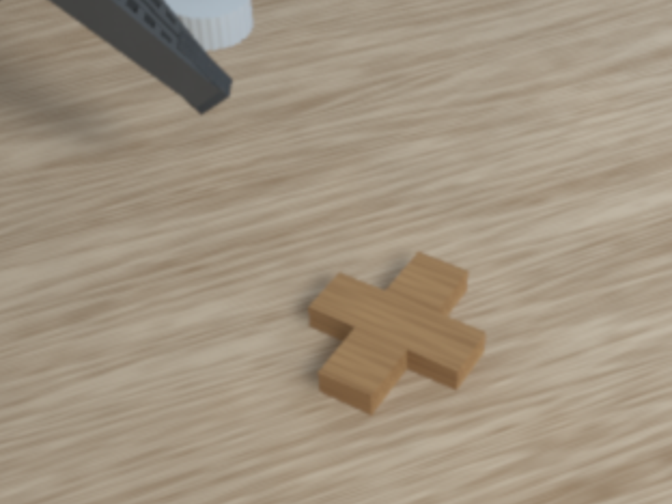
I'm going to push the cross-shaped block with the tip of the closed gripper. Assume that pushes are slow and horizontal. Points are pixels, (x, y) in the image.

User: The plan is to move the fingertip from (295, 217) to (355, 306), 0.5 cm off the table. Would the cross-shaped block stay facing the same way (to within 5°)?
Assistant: No
